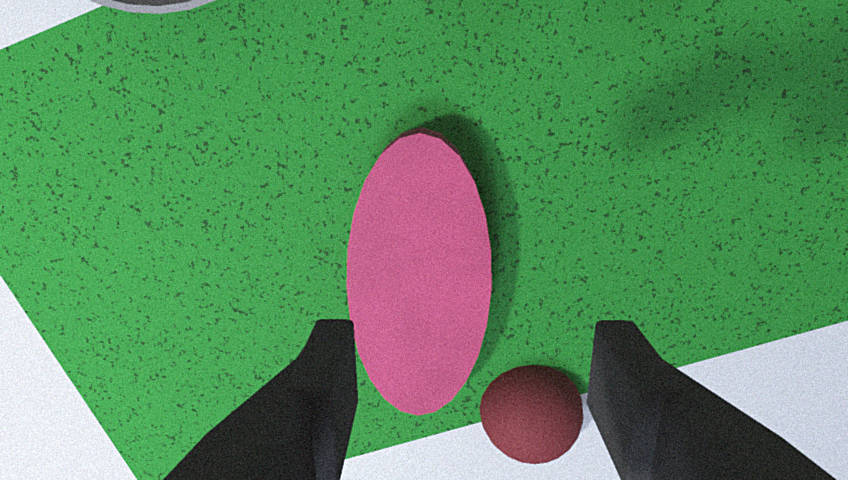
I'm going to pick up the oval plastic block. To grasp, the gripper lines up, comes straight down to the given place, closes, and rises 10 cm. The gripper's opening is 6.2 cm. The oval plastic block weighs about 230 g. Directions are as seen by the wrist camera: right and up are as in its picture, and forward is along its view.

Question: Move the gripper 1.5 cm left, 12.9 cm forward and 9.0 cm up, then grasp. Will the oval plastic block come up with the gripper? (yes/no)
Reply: no
